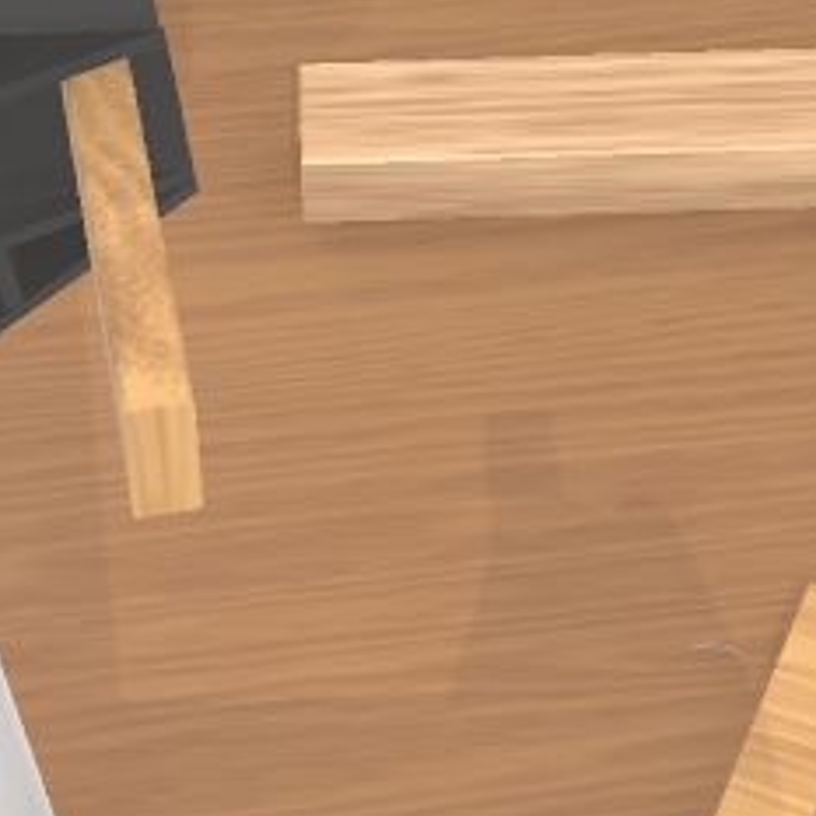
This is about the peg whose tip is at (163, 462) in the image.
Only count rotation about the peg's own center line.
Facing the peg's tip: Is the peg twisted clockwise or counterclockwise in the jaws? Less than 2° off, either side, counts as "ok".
clockwise
